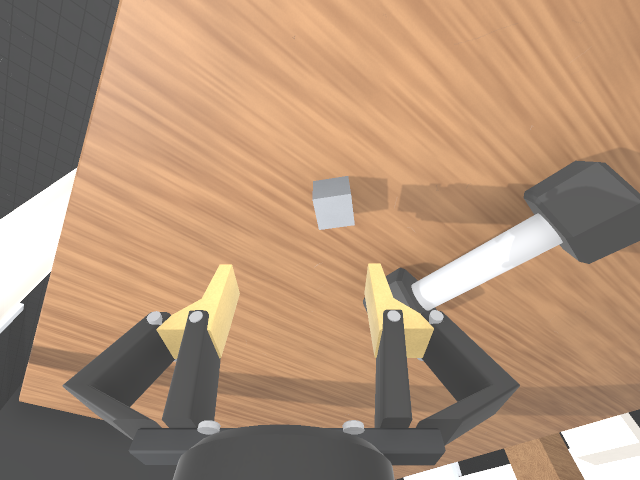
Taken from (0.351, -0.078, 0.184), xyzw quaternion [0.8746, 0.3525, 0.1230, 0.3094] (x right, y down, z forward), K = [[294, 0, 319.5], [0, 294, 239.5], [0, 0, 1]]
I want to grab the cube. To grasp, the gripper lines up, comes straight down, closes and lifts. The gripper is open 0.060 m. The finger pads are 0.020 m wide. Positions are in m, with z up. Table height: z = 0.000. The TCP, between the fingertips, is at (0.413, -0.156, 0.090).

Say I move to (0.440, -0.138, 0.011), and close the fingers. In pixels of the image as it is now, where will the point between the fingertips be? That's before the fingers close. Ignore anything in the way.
(354, 199)

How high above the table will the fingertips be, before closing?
0.011 m

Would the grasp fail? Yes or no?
No
